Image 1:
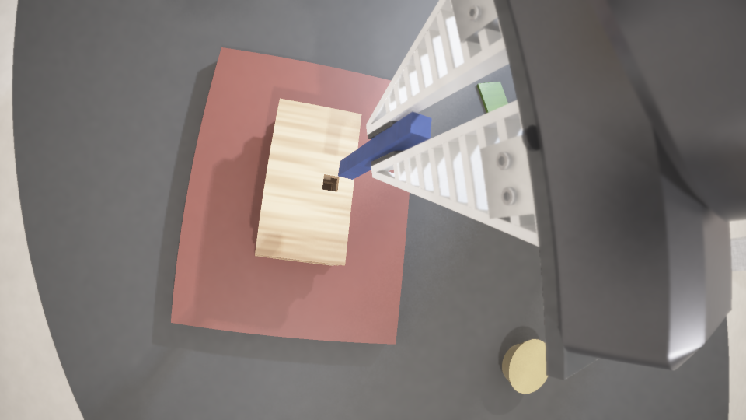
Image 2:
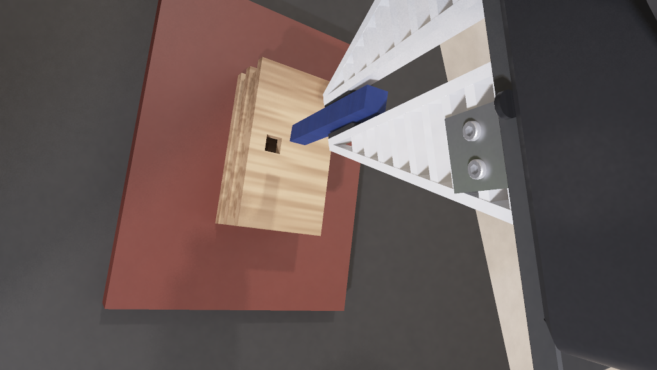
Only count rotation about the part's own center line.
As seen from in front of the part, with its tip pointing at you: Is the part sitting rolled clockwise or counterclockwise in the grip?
counterclockwise

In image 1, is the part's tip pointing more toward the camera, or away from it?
away

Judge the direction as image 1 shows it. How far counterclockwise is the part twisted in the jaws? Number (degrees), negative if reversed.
-16

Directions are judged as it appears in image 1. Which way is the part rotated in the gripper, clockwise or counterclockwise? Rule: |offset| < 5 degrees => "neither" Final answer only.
clockwise

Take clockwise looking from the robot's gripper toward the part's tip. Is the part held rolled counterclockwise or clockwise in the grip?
clockwise
